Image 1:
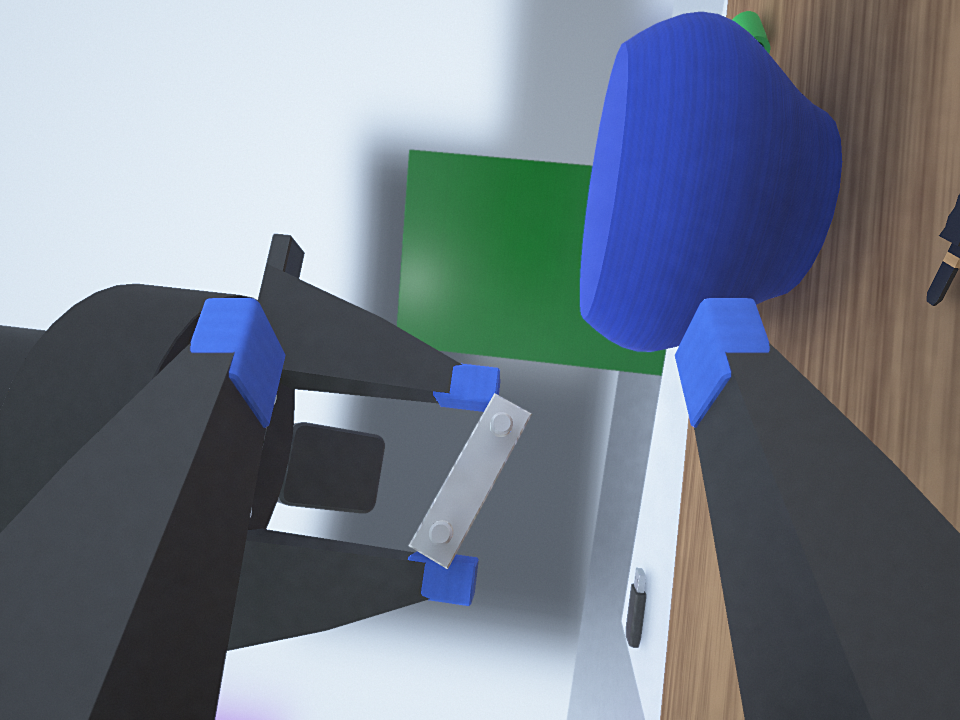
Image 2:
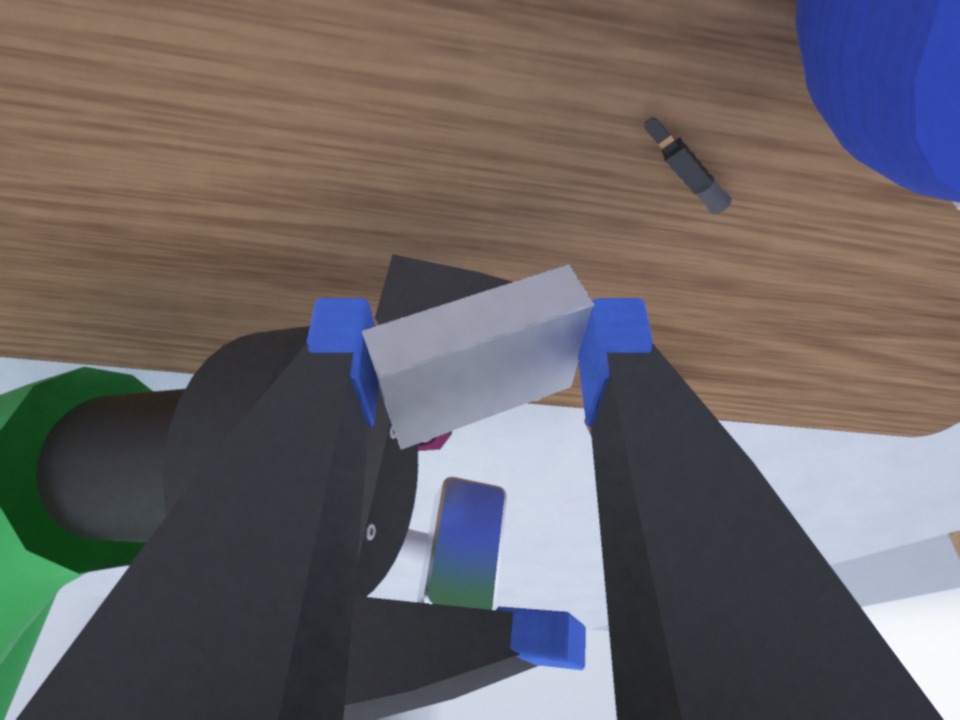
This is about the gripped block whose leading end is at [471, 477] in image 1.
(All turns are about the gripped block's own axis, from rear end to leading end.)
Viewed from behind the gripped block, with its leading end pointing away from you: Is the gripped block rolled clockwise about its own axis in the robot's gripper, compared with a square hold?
No

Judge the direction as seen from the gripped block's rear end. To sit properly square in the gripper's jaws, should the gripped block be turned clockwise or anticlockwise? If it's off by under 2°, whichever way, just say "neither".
Clockwise

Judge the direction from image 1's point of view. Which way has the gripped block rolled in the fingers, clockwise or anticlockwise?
Clockwise

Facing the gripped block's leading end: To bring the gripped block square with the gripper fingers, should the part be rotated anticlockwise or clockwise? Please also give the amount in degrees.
Anticlockwise, 22°
